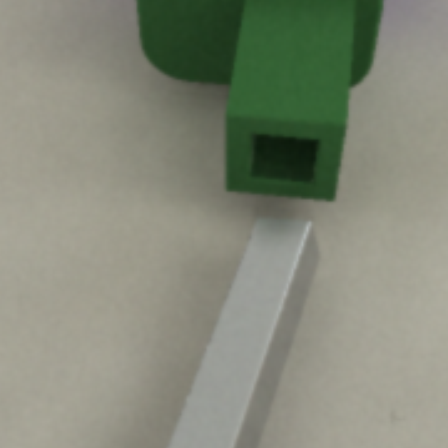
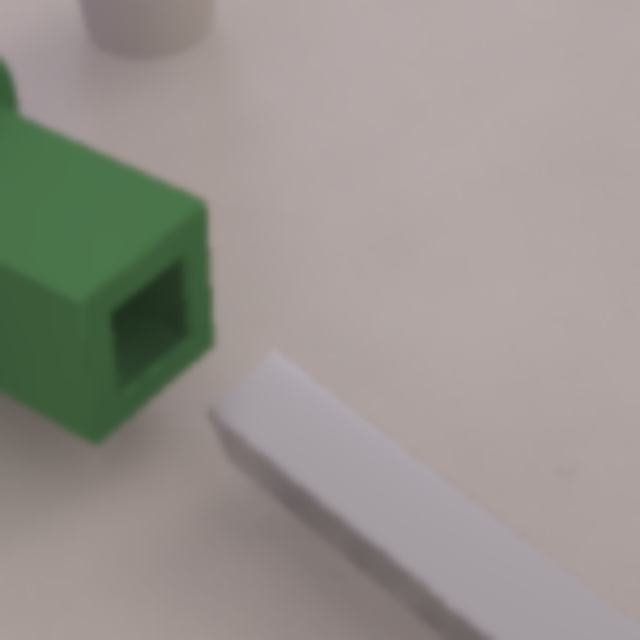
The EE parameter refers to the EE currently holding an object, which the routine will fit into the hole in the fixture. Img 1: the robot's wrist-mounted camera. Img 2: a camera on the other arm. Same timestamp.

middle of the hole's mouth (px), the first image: (282,161)
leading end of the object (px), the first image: (288,238)
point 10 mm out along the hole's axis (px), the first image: (277,205)
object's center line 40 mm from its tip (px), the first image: (215,442)
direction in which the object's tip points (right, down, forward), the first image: [0.31, -0.78, 0.54]
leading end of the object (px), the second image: (252,406)
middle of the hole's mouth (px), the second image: (153,326)
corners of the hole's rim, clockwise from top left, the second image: (113,314), (185,256), (190,338), (122,395)
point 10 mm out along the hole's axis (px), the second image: (226,364)
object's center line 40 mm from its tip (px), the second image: (530,626)
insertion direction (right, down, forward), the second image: [-0.73, -0.45, 0.50]
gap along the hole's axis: 11.1 mm
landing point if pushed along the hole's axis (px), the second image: (172,364)
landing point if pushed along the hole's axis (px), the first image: (294,189)
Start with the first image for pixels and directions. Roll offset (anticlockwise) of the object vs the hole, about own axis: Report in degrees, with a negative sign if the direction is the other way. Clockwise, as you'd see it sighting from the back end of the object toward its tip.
+15
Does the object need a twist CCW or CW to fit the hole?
It needs a 15° twist CW.
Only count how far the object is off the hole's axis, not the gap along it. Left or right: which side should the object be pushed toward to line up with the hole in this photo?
left
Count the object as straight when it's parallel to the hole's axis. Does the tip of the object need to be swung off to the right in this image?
No.
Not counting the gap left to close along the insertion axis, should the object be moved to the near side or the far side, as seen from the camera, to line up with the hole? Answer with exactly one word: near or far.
near
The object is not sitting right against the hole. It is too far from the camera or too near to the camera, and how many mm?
Too far from the camera, by 7.2 mm.
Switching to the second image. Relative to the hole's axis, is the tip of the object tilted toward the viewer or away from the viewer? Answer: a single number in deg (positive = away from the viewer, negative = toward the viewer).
+7
